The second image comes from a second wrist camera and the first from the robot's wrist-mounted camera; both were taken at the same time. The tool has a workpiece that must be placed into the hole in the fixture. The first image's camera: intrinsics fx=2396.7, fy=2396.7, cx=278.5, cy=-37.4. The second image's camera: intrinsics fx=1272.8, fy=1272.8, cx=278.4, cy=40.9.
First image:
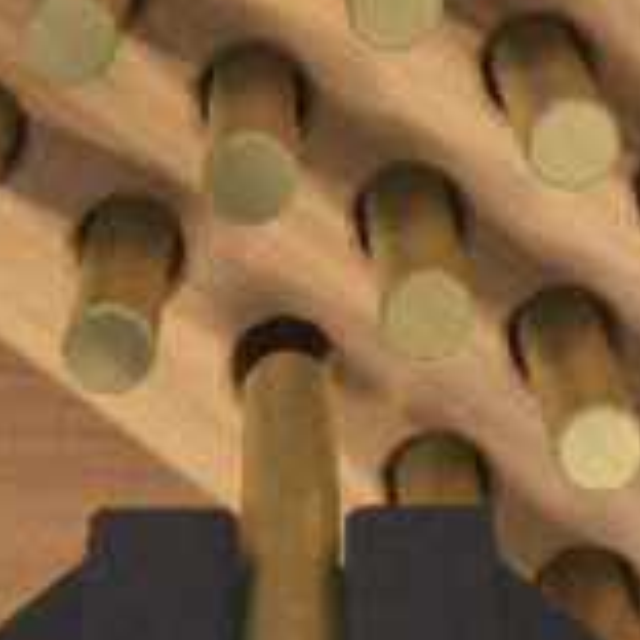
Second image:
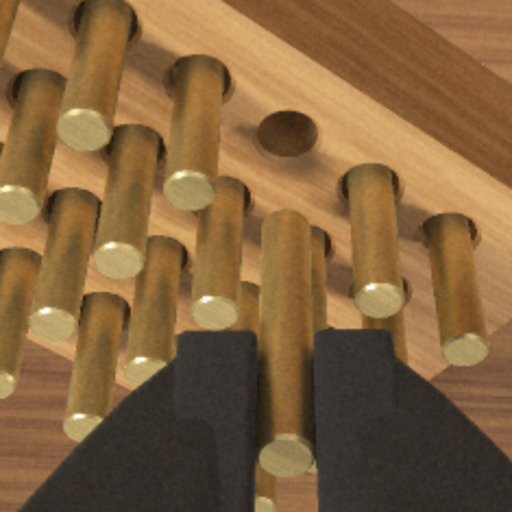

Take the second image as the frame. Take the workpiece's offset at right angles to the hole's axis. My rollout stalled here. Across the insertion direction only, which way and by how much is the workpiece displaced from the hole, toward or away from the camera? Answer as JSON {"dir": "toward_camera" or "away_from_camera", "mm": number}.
{"dir": "away_from_camera", "mm": 3}
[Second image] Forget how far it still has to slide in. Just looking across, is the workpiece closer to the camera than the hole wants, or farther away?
farther away
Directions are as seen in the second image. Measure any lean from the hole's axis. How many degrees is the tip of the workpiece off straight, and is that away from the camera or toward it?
5.5°, away from the camera
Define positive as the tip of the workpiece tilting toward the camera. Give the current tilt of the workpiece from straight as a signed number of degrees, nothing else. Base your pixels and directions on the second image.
-5.5
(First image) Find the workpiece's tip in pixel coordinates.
(288, 390)
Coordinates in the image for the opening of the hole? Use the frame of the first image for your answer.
(284, 370)
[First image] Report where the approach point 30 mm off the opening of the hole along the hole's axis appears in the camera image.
(286, 555)
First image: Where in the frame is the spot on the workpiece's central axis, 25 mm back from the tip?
(291, 597)
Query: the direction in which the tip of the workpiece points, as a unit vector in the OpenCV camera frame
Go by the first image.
[0.00, -0.28, 0.96]
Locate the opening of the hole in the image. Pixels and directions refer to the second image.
(287, 137)
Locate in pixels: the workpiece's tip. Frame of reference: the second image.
(285, 226)
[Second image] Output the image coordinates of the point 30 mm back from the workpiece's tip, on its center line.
(285, 416)
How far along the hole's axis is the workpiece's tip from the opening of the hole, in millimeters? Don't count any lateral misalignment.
13 mm
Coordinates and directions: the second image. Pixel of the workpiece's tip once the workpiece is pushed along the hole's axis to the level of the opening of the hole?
(285, 157)
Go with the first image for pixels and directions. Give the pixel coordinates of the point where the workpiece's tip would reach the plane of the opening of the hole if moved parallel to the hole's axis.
(287, 324)
